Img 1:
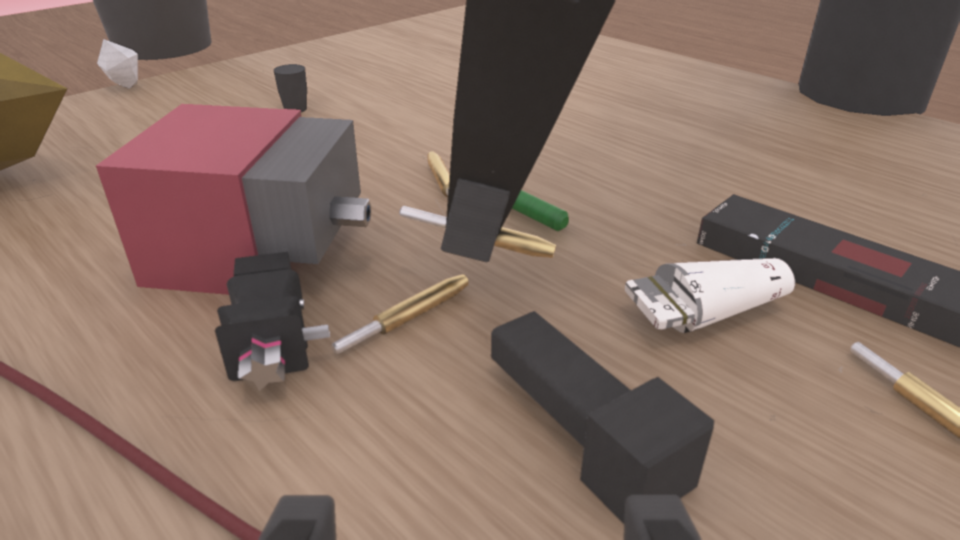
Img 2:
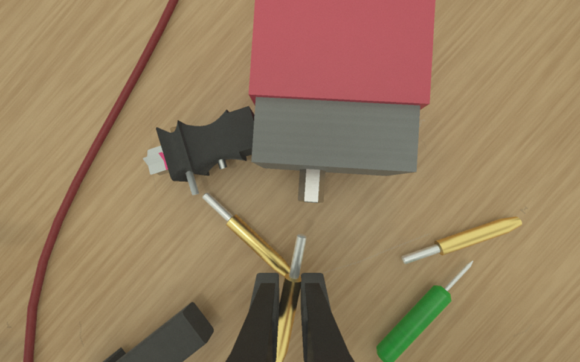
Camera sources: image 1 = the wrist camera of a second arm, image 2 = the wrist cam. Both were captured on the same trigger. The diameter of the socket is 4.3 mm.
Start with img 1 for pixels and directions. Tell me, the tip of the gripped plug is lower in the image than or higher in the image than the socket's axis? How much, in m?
higher, 0.0016 m
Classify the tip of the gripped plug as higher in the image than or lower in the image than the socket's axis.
higher
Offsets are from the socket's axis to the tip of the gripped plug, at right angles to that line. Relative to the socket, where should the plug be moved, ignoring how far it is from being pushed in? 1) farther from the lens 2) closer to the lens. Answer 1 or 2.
1
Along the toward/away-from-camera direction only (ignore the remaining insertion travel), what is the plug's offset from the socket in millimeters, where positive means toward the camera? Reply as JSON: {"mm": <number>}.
{"mm": 4.0}
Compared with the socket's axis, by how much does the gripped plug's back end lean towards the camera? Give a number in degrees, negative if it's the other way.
2
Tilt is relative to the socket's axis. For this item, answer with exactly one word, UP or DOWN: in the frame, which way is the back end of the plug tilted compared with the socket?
DOWN
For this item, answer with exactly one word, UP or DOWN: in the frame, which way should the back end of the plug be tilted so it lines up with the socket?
UP
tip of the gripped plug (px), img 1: (400, 210)
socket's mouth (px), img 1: (368, 213)
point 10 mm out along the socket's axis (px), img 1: (395, 214)
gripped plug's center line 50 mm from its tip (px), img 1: (536, 246)
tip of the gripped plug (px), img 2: (302, 235)
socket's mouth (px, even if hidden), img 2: (310, 201)
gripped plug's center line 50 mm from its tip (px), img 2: (279, 349)
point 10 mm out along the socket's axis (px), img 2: (309, 226)
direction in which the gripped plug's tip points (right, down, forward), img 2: [0.18, -0.98, -0.12]
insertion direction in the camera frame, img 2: [0.06, -1.00, 0.02]
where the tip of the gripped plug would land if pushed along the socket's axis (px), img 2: (304, 201)
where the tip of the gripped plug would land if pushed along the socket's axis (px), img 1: (365, 208)
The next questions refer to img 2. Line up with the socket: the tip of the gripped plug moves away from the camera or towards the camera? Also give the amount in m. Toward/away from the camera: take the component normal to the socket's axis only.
away, 0.0035 m
